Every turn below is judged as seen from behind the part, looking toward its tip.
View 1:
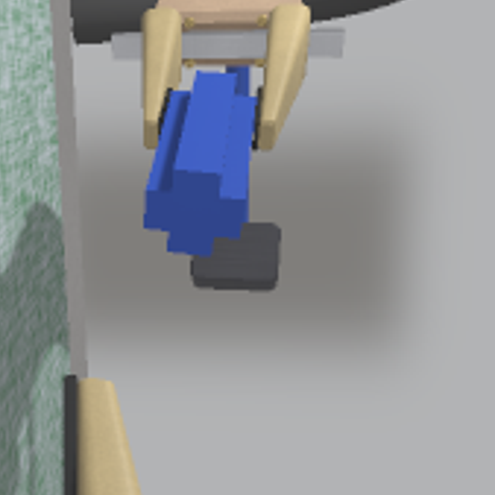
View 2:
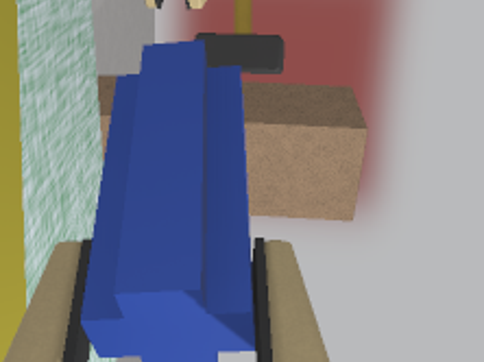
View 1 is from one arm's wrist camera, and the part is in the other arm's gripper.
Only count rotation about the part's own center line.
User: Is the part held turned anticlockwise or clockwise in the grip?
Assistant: Anticlockwise
